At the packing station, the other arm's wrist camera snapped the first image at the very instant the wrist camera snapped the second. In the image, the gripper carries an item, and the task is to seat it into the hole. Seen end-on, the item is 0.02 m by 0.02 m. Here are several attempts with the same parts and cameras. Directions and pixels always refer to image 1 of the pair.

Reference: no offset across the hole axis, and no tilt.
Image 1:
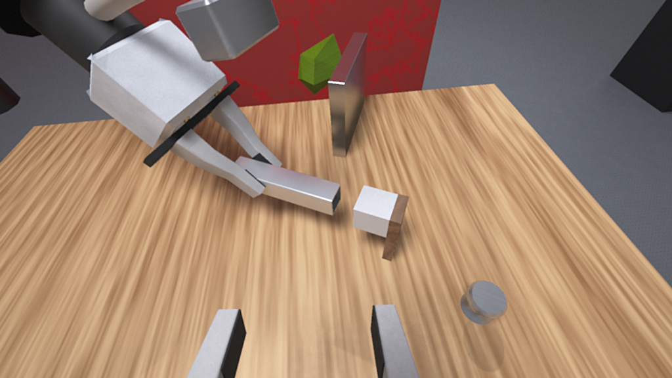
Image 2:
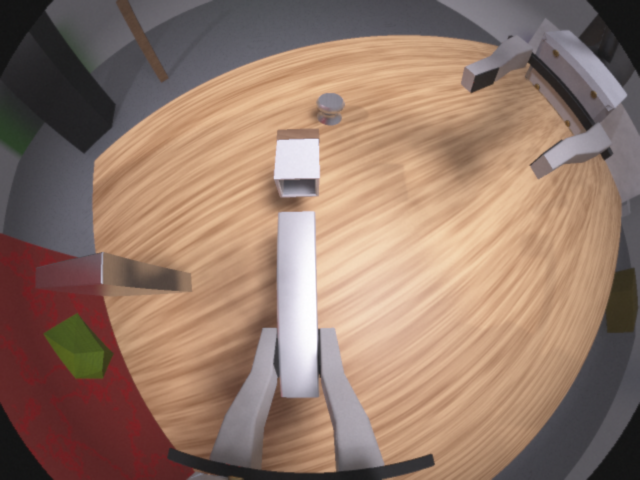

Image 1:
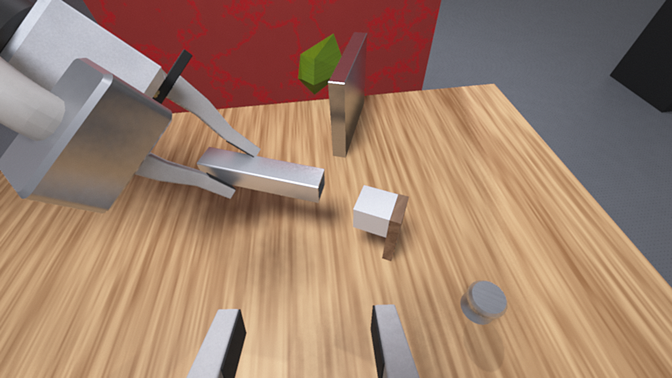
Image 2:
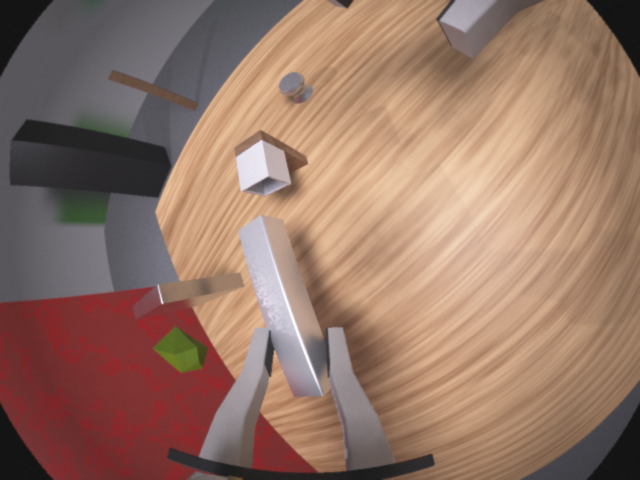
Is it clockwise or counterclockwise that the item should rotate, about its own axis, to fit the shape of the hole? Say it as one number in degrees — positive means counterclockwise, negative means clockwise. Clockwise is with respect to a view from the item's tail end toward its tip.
0

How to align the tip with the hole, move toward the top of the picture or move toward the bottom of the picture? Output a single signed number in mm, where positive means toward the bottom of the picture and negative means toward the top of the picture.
7.1

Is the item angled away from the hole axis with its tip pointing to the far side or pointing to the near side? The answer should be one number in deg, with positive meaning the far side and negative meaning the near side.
8

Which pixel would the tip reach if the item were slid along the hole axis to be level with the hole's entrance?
[357, 196]
